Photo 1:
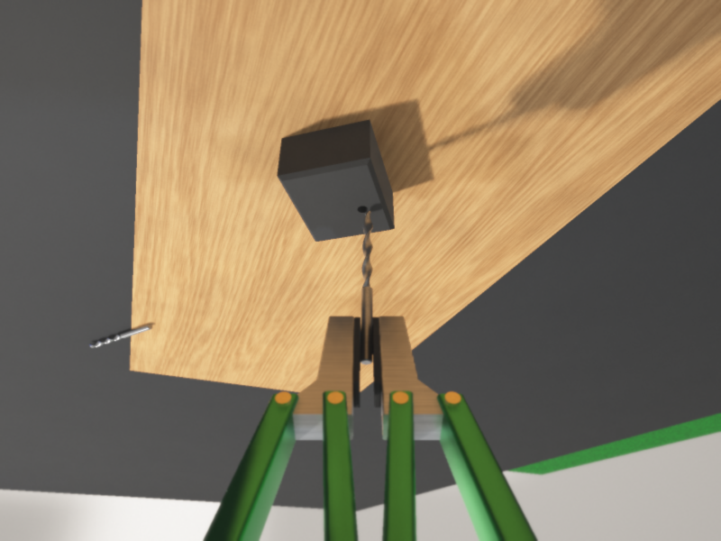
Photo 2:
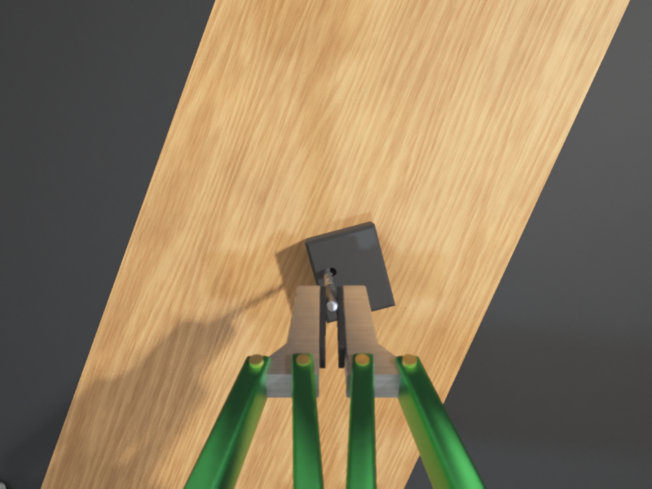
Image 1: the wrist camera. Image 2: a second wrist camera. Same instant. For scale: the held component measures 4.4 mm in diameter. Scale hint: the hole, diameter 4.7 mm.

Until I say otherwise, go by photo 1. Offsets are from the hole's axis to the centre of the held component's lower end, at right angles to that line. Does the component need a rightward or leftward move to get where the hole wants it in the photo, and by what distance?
Leftward, 2.3 mm
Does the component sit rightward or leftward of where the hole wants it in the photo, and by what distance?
Rightward, 2.3 mm
